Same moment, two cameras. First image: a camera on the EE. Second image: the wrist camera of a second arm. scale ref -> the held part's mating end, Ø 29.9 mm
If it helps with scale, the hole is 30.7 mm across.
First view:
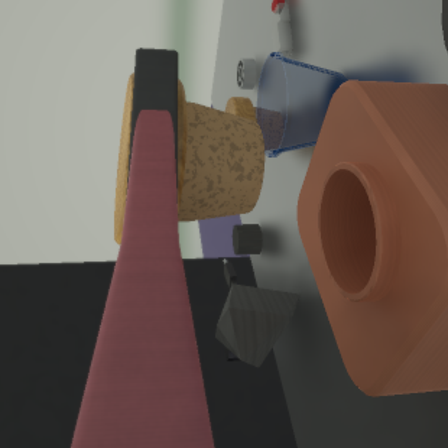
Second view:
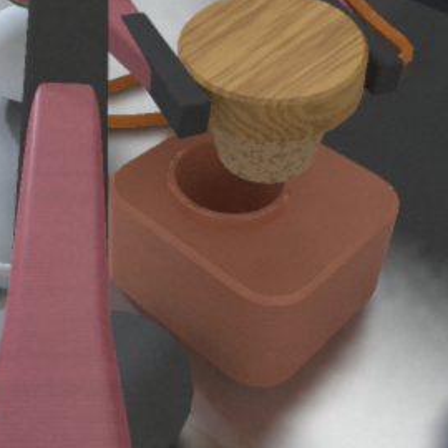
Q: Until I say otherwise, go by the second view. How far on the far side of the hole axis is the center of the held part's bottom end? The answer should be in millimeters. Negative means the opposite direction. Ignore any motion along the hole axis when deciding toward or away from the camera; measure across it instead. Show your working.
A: The second view: leading end at [266, 148], hole at [229, 175]
The first view: leading end at [248, 166], hole at [344, 229]
Let g be the gap along the axis, d the offset away from the second view's camera, and s the offset to the right in the second view
s ≈ 8.6 mm
In the second view it looks 7.7 mm out along the axis: 0.75 g + 0.66 d - 0.02 s = 7.7
In the first view it looks -16.7 mm across the axis (down is positive): 0.96 d - 0.27 s = -16.7
Solving: g = 23.7 mm, d = -15.0 mm
=> -15.0

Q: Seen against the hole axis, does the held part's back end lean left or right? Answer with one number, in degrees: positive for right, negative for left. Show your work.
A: Leading end at [266, 148]
30 mm back along its center line: [271, 49]
If it were straight, that would be at [280, 44]
The difference has a component of 8.8 px left
At about 4.51 px/mm, that's 8.8 / 4.51 = 2.0 mm
Its back end leans asin(2.0 / 30) = 4° that way, so its leading end points right
=> -4

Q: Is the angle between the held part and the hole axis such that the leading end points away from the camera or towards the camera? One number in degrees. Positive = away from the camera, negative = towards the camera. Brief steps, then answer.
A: If it were straight, the held part would be seen about 51° from end-on
It's seen about 47° from end-on
Its back end leans 51 - 47 = 4° towards the camera, so its leading end points away from the camera
=> 4
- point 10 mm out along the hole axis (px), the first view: [306, 230]
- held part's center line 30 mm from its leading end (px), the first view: [132, 157]
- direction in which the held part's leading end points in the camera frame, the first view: [0.96, 0.09, 0.25]
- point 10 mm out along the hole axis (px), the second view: [232, 147]
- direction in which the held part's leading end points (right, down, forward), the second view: [0.03, 0.75, 0.67]
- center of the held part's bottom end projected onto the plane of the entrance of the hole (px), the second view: [256, 216]
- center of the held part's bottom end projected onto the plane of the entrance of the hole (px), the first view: [332, 166]

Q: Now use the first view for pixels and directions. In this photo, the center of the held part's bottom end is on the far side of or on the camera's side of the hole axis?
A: far side

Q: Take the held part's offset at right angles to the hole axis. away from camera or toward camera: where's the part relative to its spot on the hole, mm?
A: away from camera, 5.5 mm

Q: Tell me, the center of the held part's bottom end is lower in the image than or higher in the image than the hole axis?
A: higher

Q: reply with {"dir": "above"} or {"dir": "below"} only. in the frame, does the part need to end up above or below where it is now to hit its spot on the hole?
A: {"dir": "below"}
